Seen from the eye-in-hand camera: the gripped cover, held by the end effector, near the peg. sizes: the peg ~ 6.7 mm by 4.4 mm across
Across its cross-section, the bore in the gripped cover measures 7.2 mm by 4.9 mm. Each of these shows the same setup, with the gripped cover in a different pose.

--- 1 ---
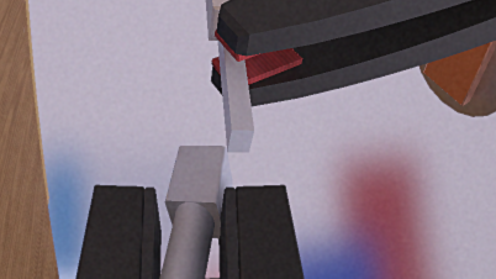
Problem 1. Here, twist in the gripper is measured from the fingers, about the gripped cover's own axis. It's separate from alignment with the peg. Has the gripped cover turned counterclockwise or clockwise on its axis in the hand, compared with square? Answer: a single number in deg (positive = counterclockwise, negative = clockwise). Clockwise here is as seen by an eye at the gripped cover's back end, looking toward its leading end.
9
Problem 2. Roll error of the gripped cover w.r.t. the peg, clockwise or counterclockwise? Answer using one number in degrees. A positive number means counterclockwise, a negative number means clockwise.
14
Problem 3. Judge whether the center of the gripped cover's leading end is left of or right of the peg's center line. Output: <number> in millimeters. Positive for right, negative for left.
-6.9
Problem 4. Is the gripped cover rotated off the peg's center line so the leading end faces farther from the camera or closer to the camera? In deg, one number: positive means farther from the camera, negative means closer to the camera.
3
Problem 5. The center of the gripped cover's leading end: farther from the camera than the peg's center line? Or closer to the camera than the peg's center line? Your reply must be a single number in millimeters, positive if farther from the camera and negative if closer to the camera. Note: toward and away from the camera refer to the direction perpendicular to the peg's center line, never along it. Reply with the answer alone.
3.0
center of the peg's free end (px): [240, 141]

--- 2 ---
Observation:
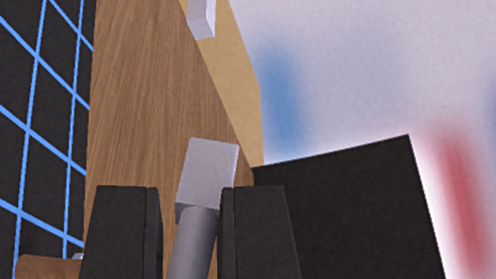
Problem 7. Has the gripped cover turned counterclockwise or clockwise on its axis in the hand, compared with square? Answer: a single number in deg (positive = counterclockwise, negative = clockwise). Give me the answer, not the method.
0
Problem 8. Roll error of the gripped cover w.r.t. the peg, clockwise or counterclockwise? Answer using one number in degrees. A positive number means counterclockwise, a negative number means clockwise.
-17
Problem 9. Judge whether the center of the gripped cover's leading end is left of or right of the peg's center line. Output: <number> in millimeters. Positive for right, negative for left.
3.8
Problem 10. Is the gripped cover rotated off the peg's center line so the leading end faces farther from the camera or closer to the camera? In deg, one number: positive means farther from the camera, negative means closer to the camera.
1
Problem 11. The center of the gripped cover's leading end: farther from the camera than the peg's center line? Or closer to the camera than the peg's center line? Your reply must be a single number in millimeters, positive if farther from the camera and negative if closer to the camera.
2.5
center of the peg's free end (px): [200, 29]

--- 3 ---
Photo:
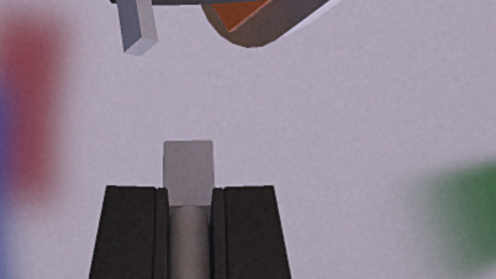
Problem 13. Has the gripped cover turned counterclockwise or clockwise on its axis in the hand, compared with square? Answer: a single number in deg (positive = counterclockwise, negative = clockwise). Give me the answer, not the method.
1
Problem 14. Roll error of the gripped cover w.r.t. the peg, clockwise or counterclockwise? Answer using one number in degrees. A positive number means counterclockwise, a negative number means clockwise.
39
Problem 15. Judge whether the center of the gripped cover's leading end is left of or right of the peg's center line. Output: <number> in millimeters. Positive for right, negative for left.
5.5
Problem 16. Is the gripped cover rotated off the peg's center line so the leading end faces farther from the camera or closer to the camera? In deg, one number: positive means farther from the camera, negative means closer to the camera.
11
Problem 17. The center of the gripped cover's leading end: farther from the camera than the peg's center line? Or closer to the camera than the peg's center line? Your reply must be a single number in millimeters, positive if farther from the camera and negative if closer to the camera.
0.9
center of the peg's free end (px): [141, 47]

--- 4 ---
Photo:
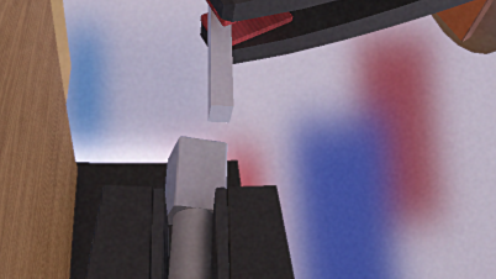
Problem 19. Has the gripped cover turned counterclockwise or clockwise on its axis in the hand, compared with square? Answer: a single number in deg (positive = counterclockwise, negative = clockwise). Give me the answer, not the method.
-13
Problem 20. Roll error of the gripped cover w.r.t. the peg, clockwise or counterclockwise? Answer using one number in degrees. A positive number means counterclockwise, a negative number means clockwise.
-9
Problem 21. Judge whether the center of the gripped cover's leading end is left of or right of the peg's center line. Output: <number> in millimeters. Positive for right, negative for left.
-4.6
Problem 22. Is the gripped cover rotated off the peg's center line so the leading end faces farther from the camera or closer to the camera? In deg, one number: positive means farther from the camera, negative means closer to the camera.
-1
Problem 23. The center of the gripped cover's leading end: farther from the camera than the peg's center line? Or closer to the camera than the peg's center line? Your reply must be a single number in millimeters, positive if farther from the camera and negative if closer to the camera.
-0.3
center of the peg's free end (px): [220, 114]

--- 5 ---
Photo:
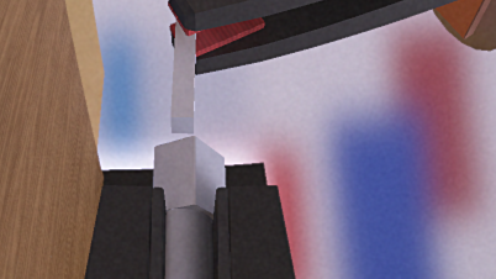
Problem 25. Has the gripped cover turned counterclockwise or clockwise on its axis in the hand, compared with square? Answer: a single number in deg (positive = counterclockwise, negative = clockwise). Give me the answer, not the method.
32
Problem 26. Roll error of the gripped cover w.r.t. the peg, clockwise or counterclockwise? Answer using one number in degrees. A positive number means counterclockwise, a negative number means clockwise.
32
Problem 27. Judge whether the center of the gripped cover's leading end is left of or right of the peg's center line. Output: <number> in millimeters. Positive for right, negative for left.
1.7
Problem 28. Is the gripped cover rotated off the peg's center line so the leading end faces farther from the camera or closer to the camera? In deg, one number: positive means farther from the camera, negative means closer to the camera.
0
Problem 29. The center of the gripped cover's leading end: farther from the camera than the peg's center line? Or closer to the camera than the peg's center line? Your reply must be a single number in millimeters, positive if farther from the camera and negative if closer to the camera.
0.2
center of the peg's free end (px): [182, 125]

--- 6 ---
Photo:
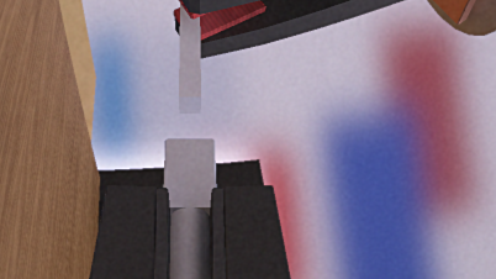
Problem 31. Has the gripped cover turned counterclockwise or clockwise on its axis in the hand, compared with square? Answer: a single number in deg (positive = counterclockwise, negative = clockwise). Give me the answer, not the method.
0
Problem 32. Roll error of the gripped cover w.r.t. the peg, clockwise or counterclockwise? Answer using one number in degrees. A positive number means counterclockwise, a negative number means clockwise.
0
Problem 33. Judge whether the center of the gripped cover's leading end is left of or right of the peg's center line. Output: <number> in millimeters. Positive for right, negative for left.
0.0
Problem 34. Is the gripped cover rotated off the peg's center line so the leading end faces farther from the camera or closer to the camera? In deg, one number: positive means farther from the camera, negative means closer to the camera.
0
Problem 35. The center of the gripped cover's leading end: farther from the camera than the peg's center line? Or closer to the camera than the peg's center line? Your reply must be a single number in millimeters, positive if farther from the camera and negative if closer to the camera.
0.0
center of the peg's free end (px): [190, 105]

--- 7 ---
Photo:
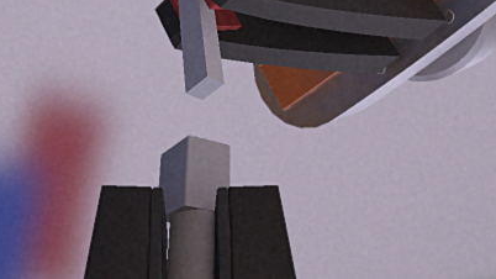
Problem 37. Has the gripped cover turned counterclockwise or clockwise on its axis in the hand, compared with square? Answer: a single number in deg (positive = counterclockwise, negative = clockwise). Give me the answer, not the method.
-29
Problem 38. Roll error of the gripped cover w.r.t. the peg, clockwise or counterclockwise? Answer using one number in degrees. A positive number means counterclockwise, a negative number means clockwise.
10
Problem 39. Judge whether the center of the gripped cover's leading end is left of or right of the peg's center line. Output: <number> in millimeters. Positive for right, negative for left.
-3.1
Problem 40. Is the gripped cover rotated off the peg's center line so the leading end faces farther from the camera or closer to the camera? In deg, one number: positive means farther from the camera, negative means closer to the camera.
-6
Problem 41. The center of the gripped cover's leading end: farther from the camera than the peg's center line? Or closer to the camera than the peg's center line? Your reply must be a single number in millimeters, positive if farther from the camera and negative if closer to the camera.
3.5
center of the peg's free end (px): [204, 88]
